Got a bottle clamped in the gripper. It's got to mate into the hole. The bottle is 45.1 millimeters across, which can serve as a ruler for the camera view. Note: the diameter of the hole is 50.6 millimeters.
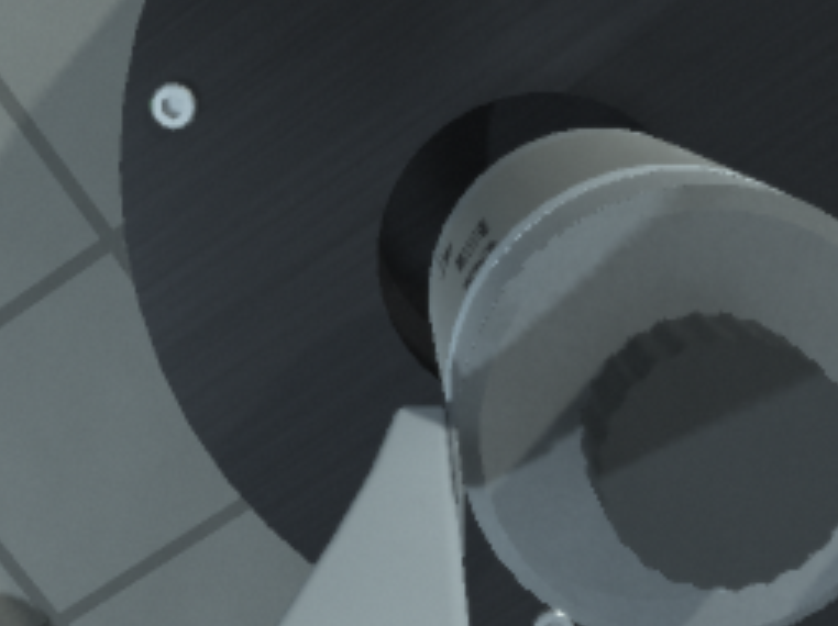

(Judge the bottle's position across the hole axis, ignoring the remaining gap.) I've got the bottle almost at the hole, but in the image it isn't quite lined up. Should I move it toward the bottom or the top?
bottom
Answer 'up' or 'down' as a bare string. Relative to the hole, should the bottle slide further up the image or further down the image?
down
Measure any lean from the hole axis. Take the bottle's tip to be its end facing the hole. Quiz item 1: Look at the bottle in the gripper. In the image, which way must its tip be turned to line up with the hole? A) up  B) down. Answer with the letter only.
A
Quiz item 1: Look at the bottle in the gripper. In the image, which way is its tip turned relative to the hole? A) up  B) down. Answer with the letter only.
B
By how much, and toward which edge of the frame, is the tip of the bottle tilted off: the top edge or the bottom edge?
4° toward the bottom edge
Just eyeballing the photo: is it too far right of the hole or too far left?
It's too far right.
